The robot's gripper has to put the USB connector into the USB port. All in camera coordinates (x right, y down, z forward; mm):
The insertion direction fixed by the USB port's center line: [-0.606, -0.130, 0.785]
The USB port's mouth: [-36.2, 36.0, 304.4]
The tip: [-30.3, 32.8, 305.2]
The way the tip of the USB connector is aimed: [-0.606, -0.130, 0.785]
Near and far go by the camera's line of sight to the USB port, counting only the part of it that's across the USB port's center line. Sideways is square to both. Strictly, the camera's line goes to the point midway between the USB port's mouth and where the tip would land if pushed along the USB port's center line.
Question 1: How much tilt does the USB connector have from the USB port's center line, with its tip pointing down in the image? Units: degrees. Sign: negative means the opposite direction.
0
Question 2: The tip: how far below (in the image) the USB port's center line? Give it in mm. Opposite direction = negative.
-5
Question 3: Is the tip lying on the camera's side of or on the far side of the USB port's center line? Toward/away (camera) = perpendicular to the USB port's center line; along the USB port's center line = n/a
Far side
